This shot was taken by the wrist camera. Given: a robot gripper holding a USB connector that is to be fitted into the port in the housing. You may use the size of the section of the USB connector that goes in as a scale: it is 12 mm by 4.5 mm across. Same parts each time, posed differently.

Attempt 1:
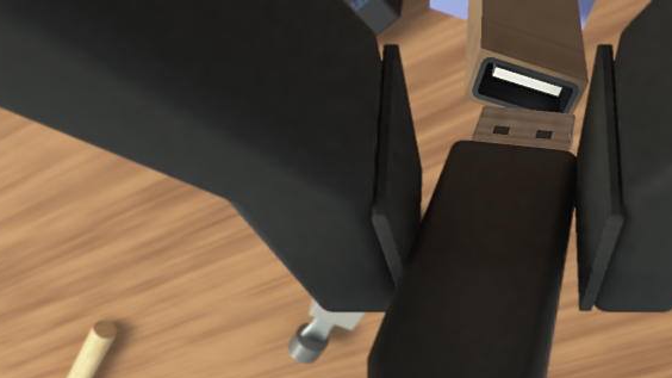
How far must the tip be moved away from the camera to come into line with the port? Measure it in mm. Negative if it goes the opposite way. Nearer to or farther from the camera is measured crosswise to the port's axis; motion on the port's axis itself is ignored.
0.2
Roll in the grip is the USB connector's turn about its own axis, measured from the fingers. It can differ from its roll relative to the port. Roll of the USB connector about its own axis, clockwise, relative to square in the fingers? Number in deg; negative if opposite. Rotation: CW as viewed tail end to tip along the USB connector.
0

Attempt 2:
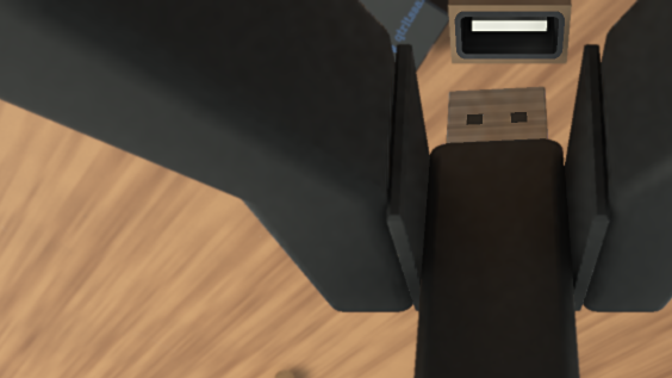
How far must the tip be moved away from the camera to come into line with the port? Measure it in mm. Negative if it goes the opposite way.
-3.8
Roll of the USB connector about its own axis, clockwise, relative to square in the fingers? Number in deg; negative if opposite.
-3

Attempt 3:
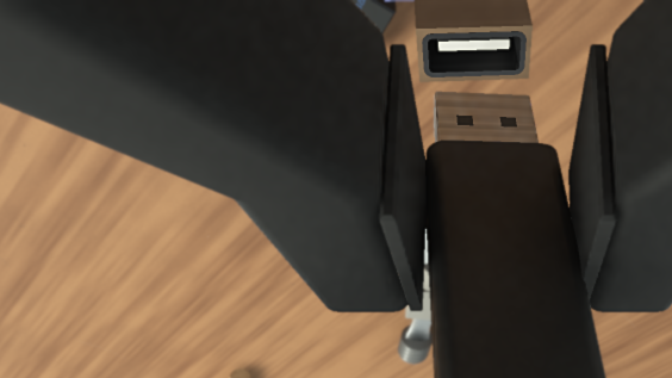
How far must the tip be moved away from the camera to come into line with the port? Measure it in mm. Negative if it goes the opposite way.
-0.1
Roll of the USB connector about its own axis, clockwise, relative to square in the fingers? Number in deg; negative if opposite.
7

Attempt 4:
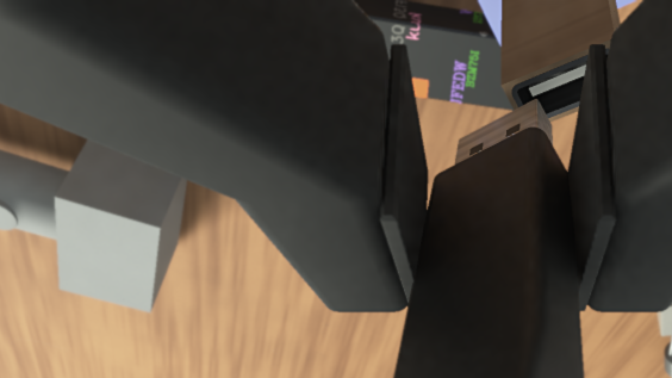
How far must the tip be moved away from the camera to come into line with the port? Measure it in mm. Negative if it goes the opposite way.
-3.6
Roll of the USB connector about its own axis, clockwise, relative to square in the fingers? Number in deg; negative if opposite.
-30

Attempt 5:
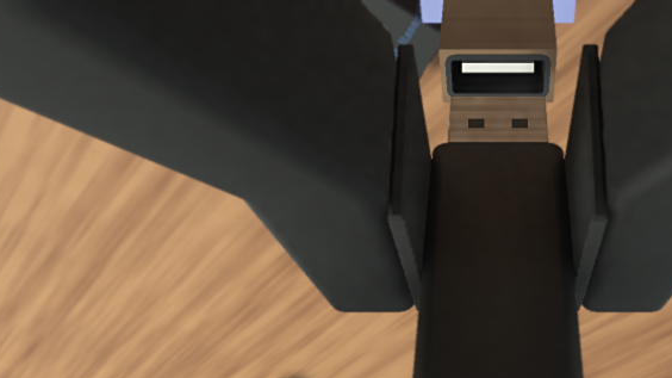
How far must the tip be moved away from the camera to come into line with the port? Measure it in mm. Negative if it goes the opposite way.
0.0
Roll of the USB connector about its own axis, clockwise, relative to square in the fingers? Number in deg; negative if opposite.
0

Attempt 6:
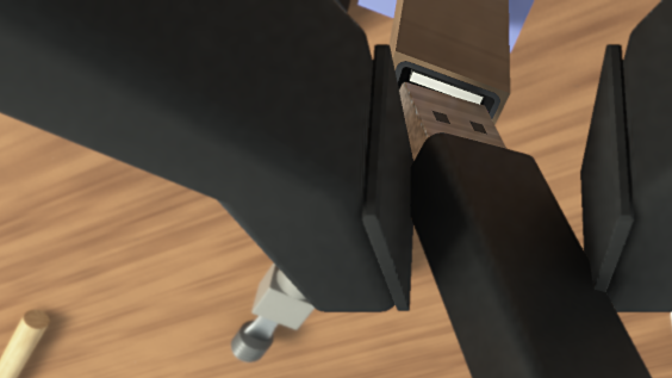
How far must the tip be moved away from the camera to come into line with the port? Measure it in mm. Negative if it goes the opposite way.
1.4
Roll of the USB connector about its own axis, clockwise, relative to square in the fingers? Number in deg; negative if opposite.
32

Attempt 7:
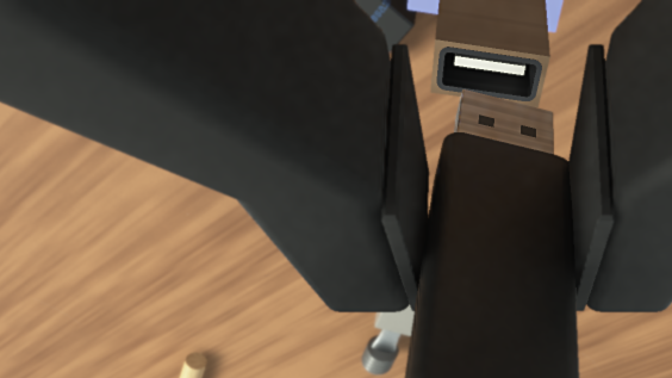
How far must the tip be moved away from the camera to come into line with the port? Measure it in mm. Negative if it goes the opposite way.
0.2
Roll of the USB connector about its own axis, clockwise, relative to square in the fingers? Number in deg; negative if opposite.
14
